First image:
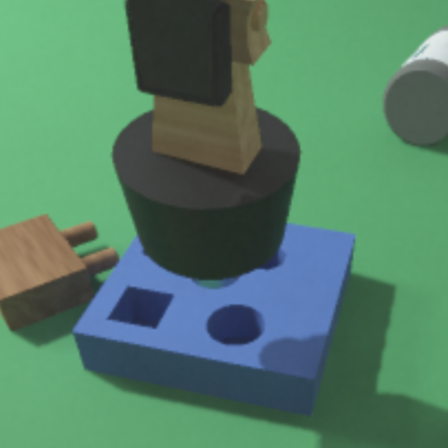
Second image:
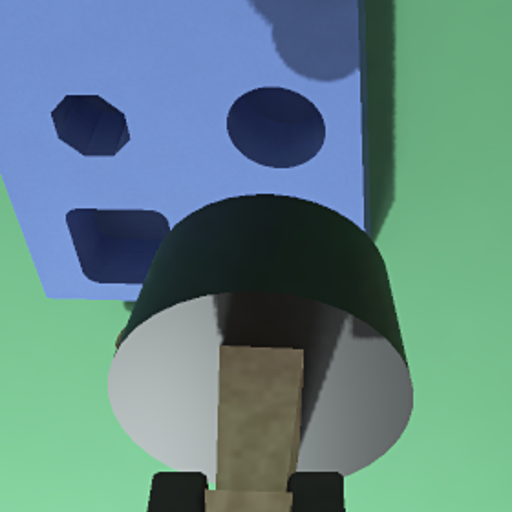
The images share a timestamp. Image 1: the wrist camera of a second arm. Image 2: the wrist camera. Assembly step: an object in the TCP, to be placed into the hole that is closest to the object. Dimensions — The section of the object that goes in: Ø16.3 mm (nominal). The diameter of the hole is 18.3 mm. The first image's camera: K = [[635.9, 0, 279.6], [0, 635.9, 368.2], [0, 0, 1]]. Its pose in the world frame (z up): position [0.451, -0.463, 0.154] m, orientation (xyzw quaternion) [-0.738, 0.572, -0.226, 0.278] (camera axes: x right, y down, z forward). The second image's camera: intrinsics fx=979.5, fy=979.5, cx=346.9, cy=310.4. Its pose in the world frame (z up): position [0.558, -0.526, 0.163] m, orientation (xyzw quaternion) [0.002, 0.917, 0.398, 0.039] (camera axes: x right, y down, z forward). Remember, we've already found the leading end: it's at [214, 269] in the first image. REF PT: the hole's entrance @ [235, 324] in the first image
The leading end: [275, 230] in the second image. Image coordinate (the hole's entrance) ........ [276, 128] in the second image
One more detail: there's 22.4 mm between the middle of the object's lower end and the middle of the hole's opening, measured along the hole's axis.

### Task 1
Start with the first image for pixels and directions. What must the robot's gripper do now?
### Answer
Tilt the object's tail end 5° away from the viewer, pivoting on its leading end. Shift the object 5.1 mm to the right. Then guide it straight in.
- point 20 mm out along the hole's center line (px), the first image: [233, 273]
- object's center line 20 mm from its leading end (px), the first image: [211, 211]
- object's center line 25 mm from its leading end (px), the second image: [267, 335]
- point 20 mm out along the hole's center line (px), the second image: [262, 200]
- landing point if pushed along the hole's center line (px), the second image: [289, 149]
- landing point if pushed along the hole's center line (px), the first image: [219, 326]
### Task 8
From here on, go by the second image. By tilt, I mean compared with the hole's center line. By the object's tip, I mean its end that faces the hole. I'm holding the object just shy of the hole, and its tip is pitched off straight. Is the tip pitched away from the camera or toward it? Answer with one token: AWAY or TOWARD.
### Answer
AWAY
